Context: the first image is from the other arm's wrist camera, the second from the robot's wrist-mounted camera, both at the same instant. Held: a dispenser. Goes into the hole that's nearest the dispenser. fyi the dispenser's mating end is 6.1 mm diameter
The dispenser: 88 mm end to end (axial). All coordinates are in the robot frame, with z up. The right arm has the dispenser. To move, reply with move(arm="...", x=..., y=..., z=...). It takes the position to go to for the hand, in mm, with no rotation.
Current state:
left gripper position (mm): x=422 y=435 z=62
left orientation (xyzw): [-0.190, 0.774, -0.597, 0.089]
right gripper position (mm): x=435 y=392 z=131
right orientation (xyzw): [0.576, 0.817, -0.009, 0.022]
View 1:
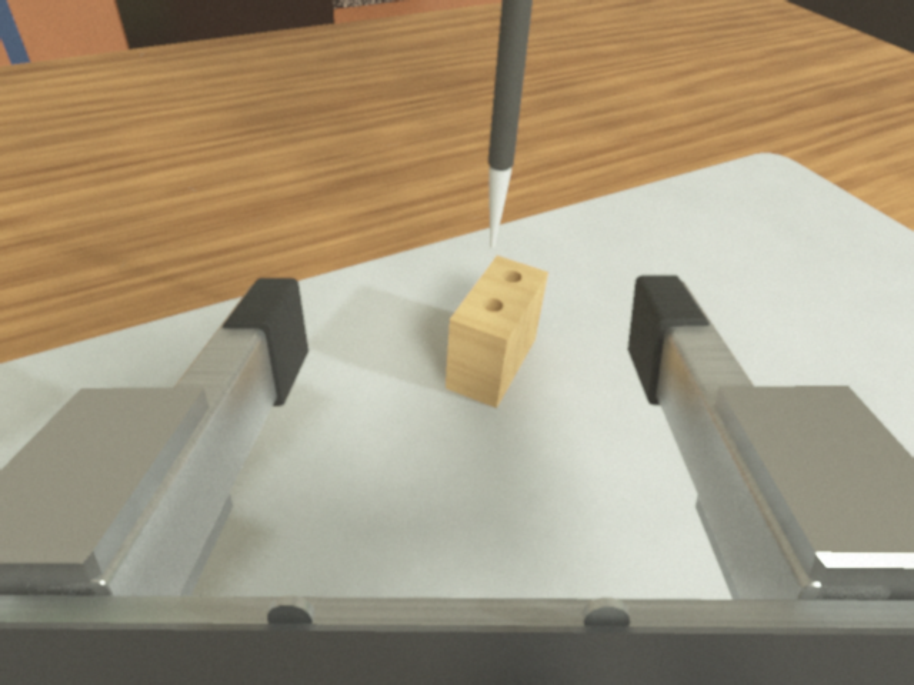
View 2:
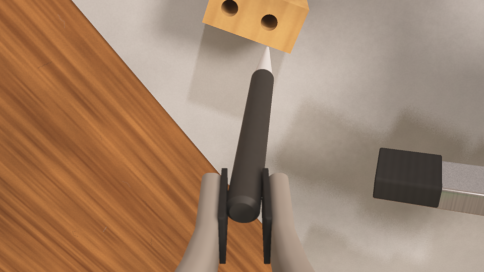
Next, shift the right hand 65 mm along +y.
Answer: move(arm="right", x=435, y=457, z=131)
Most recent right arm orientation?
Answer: [0.576, 0.817, -0.009, 0.022]
